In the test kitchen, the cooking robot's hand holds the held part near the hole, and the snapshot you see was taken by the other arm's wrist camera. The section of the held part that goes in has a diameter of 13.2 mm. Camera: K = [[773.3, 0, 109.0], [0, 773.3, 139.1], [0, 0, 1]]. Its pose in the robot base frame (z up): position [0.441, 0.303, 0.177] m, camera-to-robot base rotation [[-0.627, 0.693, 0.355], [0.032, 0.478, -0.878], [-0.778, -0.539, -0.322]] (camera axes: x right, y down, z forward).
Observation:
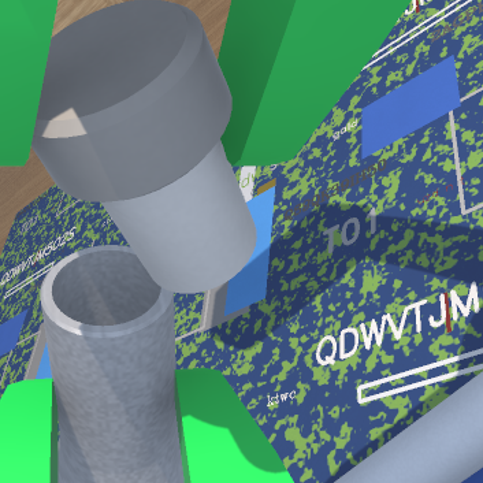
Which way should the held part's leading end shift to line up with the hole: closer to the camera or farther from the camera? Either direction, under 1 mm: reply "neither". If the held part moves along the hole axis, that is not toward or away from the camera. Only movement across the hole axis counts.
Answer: farther
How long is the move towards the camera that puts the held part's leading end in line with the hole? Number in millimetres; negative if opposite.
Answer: -9.1
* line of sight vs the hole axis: 48°
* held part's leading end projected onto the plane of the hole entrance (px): (200, 336)
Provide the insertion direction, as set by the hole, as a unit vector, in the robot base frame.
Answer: [0.74, -0.05, -0.68]
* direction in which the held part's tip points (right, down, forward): [0.41, 0.71, 0.57]
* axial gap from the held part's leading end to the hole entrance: 13.5 mm
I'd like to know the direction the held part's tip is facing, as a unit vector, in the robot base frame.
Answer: [0.44, -0.14, -0.89]
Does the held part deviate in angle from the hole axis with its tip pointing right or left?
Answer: right
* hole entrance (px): (106, 285)
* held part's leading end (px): (200, 245)
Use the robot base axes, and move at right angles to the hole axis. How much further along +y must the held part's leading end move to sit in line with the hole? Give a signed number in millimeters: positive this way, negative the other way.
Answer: -9.7
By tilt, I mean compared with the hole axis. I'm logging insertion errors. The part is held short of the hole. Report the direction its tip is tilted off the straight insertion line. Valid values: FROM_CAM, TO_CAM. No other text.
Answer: FROM_CAM
